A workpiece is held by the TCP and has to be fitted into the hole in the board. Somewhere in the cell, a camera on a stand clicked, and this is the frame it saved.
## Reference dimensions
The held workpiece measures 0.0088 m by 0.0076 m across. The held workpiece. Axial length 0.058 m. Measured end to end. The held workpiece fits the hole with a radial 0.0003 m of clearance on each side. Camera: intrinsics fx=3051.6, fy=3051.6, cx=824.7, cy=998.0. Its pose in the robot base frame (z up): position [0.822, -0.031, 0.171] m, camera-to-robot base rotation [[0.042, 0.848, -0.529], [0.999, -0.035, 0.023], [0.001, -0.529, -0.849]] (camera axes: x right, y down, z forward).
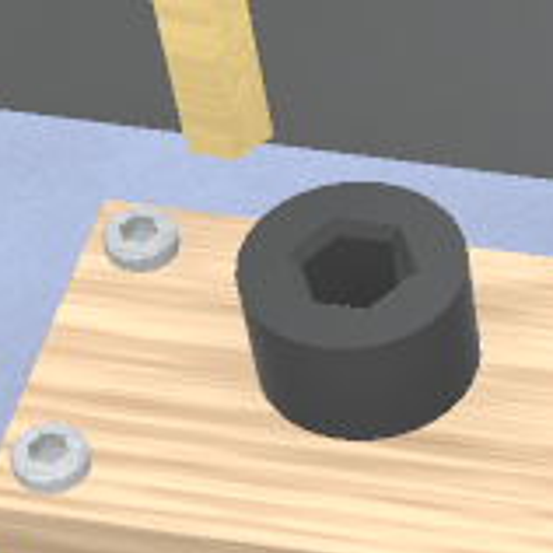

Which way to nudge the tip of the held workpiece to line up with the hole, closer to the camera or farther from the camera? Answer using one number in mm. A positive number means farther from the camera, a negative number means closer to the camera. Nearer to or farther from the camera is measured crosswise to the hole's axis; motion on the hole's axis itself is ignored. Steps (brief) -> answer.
Tip at [227, 130], hole at [351, 263]
Gap along the axis ≈ 3.9 mm
Pushed straight in, it lands at [234, 163]
Its miss has a component of 117.4 px farther from the camera
Scale that way ≈ 7.98 px/mm
Offset = 117.4 / 7.98 = 14.7 mm
=> -14.7

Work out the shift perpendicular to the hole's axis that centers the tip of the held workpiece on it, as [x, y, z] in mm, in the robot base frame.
[12.9, 11.0, 0.0]

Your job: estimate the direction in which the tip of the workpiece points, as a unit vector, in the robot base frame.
[-0.04, -0.01, -1.00]

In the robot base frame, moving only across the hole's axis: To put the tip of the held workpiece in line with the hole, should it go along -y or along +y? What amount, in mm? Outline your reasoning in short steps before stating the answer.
Move right ≈ 8.4 mm, along [-0.18, 0.98, 0.00]
Move farther from the camera ≈ -14.7 mm, along [-0.98, -0.18, 0.00]
y: 8.4 × 0.98 + -14.7 × -0.18 = 10.9 mm
=> 10.9 mm +y

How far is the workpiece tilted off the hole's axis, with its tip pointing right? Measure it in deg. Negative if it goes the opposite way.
0

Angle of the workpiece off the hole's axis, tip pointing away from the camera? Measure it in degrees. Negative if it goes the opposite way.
3

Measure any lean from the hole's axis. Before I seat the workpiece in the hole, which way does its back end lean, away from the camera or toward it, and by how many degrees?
Toward the camera, by 3 degrees.

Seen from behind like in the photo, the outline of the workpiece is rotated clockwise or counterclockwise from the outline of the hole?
clockwise

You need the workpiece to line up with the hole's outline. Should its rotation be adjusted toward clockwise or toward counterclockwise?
It should be adjusted toward counterclockwise.
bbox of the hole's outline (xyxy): [300, 227, 403, 299]
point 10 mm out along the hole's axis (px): [336, 176]
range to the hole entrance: 27.8 cm
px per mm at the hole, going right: 11.5
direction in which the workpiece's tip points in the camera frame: [-0.01, 0.49, 0.87]
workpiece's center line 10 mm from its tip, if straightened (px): [208, 40]
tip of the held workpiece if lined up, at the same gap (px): [346, 230]
